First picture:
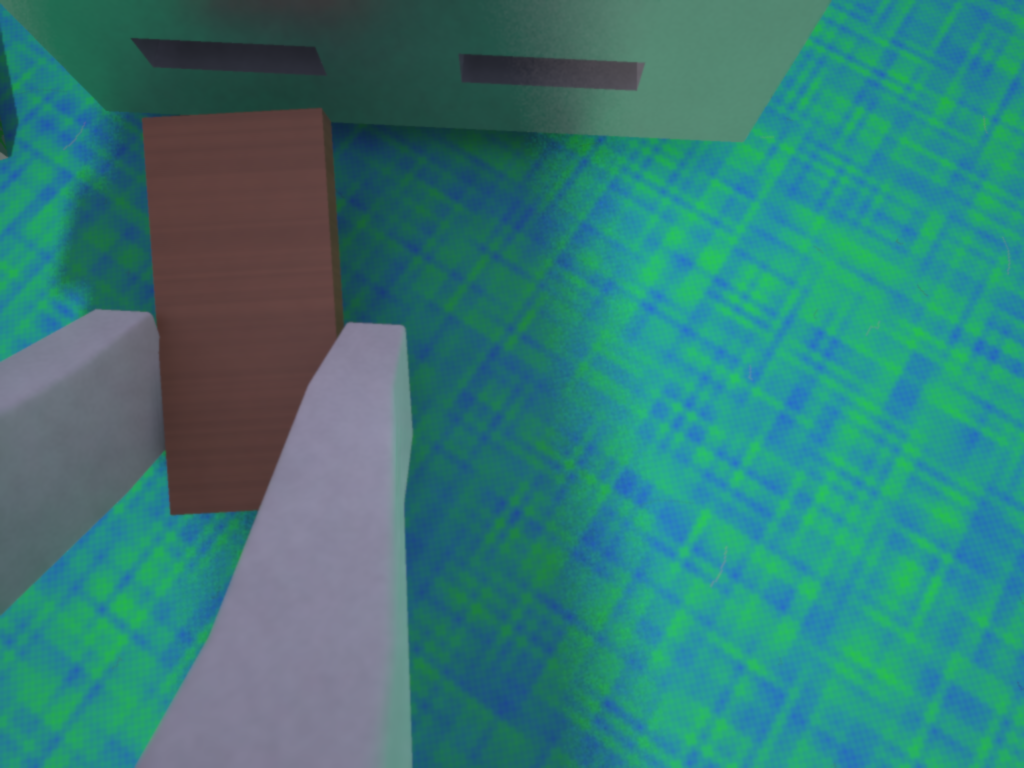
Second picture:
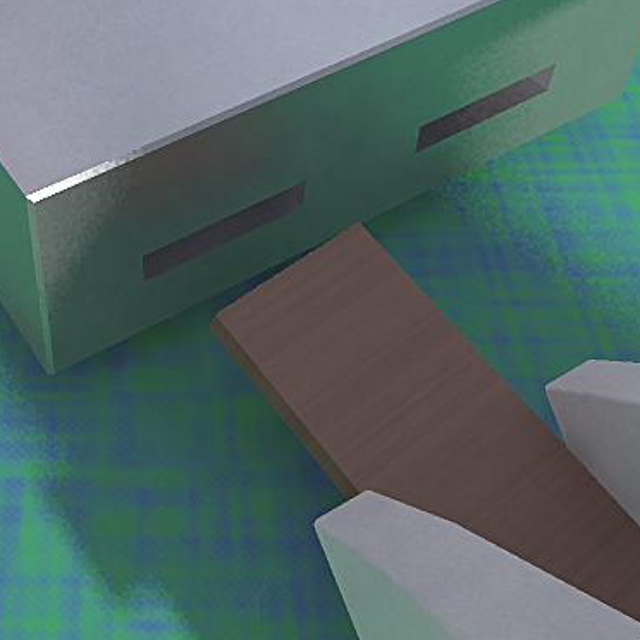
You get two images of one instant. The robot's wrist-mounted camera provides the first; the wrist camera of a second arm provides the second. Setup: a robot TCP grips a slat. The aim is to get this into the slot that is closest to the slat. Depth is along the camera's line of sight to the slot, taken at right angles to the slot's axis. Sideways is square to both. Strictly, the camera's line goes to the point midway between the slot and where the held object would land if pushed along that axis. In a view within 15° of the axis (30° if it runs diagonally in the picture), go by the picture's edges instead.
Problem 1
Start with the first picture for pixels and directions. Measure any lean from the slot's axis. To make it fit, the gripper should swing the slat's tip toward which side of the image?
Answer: Right
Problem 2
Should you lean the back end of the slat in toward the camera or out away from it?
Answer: toward
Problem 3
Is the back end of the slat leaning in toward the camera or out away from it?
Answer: away
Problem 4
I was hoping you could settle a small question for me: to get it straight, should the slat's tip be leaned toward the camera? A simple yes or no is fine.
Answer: No
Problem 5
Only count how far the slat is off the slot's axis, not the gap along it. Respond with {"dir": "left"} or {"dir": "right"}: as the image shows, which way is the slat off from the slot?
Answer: {"dir": "right"}
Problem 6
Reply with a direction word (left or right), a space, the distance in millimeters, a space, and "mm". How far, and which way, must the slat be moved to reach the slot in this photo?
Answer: left 3 mm
